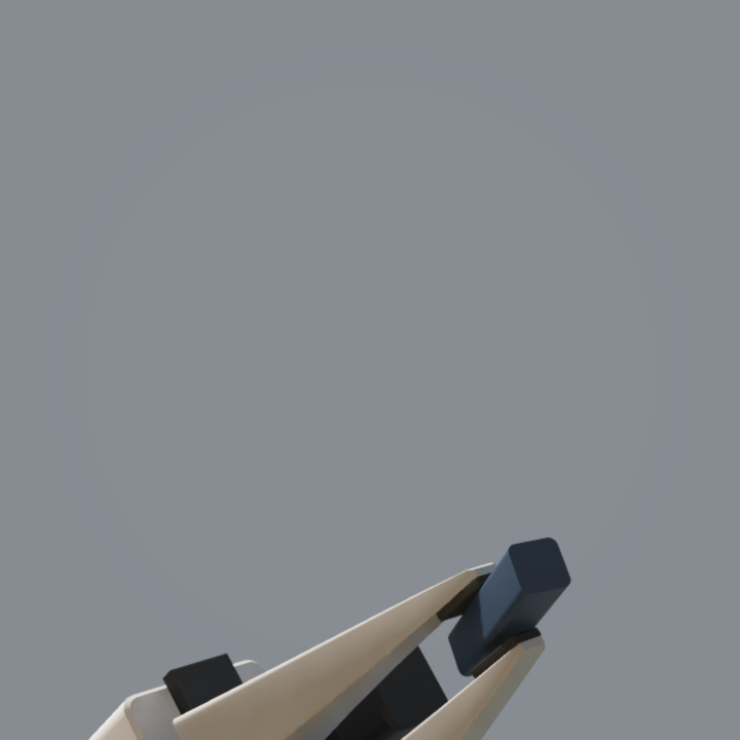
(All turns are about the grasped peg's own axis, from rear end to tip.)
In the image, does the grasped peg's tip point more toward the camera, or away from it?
Toward
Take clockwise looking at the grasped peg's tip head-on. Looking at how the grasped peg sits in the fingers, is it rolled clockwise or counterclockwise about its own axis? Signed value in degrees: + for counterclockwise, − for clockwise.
-14
